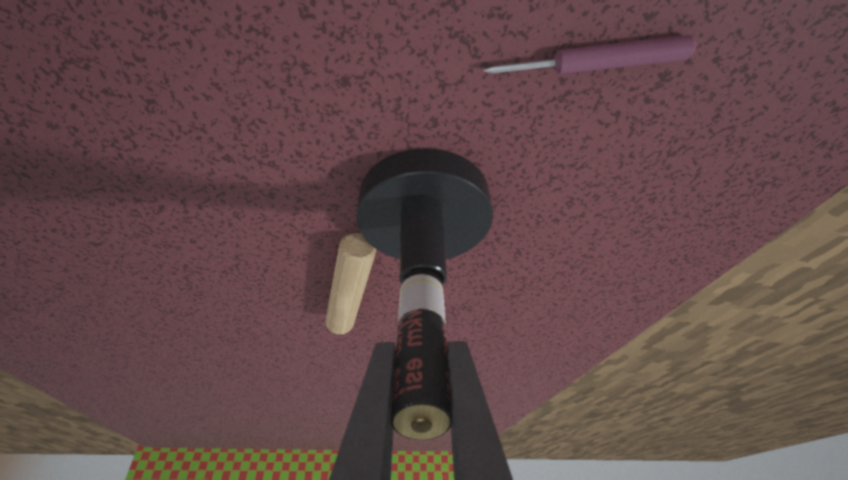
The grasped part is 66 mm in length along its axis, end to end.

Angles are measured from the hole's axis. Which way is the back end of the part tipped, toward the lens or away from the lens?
Toward the lens

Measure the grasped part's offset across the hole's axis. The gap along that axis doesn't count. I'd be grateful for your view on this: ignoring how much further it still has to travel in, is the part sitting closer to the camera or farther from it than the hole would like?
closer

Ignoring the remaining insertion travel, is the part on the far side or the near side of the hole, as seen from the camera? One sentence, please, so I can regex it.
It is on the near side.

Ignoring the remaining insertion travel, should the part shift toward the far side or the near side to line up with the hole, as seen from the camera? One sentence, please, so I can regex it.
It should shift toward the far side.

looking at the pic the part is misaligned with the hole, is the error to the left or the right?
to the left
